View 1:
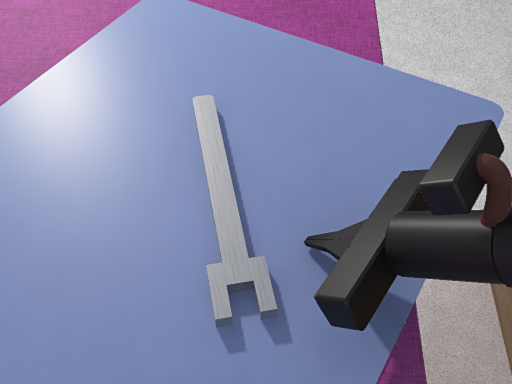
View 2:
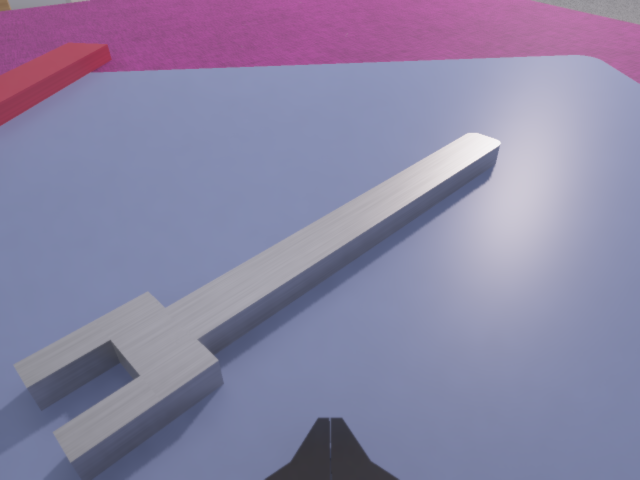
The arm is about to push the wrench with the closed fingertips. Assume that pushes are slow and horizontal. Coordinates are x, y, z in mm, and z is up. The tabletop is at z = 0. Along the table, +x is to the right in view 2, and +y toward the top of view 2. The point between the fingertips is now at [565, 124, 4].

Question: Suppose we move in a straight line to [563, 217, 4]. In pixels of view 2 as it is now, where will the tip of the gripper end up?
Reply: [322, 237]

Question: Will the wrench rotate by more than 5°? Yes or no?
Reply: No

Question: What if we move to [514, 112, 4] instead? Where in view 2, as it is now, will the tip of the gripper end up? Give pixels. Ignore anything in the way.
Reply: [152, 463]

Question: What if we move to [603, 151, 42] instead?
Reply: [456, 269]
